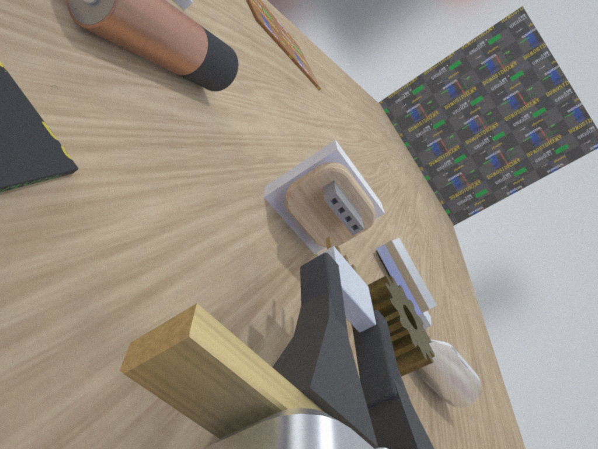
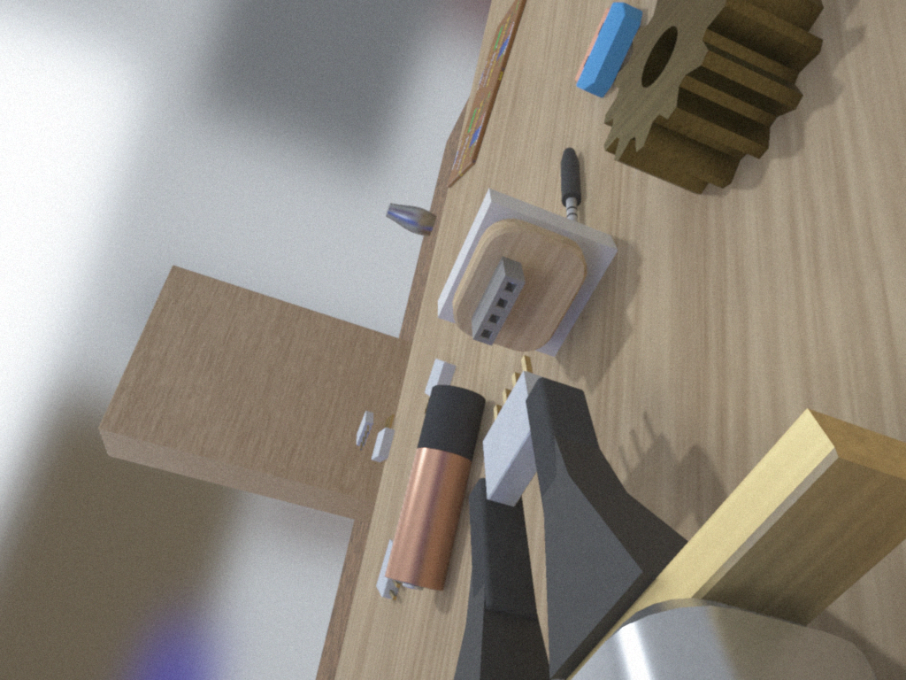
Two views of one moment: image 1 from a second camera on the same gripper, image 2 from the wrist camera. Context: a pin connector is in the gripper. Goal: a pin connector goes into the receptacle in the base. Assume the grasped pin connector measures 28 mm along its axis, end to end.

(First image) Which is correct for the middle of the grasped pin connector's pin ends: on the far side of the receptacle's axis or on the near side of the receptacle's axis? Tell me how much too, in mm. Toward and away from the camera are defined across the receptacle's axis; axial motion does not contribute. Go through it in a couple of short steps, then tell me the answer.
The first image: tip at [341, 252], receptacle at [344, 215]
The second image: tip at [511, 383], receptacle at [498, 311]
Let g be the gap along the axis, d the offset away from the first image's camera, and s the offset to the right in the first image
s ≈ -3.6 mm
In the first image it looks 12.7 mm out along the axis: 0.55 g + 0.84 d + 0.02 s = 12.7
In the second image it looks 16.7 mm out along the axis: 0.52 g - 0.48 d - 0.7 s = 16.7
Solving: g = 25.7 mm, d = -1.7 mm
Answer: 1.7 mm to the near side

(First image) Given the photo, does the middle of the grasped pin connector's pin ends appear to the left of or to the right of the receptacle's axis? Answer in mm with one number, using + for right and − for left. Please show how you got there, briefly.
Tip at [341, 252], receptacle at [344, 215]
Gap along the axis ≈ 25.7 mm
Pushed straight in, it lands at [335, 213]
Its miss has a component of 9.2 px left
Scale that way ≈ 2.53 px/mm
Offset = 9.2 / 2.53 = 3.6 mm
Answer: -3.6

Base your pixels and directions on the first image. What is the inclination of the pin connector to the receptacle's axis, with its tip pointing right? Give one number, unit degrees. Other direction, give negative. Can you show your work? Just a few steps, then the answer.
Tip at [341, 252]
20 mm back along its center line: [346, 291]
If it were straight, that would be at [346, 291]
The difference has a component of 0.0 px right
At about 3.21 px/mm, that's 0.0 / 3.21 = 0.0 mm
Its back end leans asin(0.0 / 20) = 0° that way
Answer: 0
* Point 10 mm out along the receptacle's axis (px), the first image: [347, 229]
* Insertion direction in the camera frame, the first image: [-0.01, -0.55, 0.83]
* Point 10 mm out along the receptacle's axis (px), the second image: [501, 332]
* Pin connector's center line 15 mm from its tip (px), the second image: [517, 426]
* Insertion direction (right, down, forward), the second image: [-0.01, -0.55, 0.83]
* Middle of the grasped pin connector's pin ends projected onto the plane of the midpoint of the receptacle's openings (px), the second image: [503, 323]
